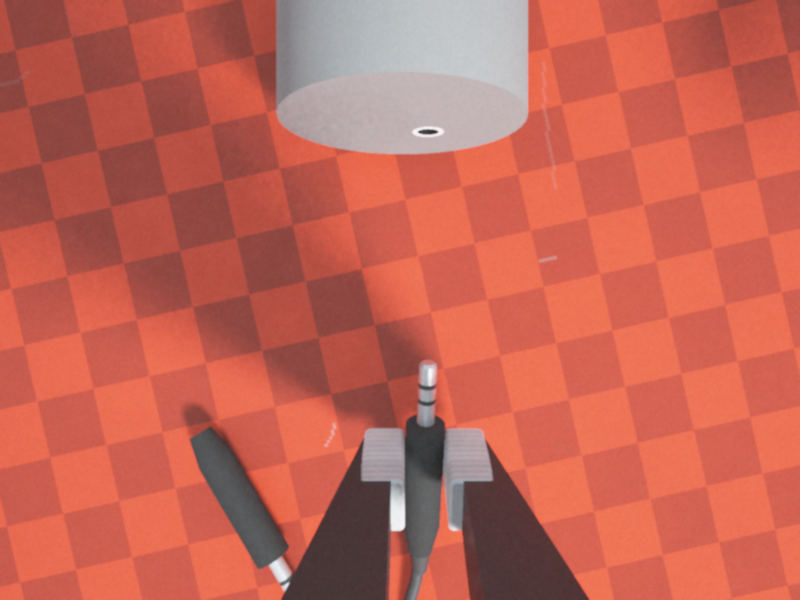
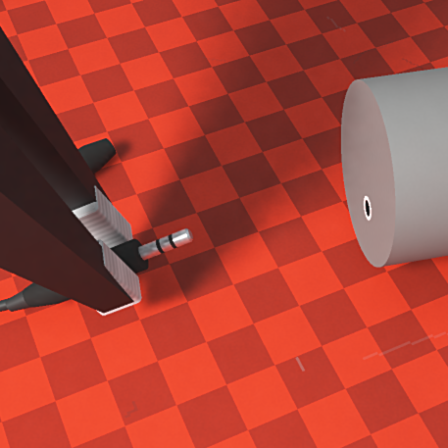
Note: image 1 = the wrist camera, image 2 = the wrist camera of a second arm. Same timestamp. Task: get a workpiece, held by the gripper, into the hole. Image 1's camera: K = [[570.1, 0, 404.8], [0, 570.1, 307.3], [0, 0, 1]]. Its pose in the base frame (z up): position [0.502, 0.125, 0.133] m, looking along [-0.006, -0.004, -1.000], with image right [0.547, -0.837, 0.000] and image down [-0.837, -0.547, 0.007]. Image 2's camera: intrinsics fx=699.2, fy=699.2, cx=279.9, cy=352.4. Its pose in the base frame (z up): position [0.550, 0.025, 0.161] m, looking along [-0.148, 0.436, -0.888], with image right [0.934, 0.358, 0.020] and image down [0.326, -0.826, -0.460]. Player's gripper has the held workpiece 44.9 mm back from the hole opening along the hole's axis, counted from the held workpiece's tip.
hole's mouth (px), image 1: (428, 131)
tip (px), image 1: (428, 362)
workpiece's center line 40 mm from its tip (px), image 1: (421, 525)
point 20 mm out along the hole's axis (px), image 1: (428, 234)
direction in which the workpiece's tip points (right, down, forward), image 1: [0.02, -0.93, -0.37]
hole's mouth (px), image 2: (367, 208)
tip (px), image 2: (190, 234)
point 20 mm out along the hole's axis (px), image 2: (290, 220)
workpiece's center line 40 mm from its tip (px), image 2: (51, 289)
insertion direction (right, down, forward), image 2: [0.98, -0.18, 0.11]
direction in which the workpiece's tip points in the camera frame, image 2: [0.92, -0.31, -0.23]
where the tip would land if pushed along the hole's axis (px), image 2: (368, 205)
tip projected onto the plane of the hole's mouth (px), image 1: (428, 130)
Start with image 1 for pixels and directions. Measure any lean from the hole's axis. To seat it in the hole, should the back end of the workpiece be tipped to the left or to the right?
right
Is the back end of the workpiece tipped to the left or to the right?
left
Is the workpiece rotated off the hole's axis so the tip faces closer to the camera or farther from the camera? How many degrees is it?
closer, 21°
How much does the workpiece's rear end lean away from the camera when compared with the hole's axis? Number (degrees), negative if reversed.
21
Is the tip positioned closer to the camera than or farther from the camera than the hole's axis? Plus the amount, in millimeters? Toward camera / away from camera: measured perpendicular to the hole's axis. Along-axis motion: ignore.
closer, 0.9 mm
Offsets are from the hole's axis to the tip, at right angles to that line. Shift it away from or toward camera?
Away
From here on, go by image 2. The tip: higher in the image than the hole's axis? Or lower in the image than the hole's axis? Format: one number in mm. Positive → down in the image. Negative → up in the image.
-0.5
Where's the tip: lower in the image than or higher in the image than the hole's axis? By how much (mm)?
higher, 0.5 mm
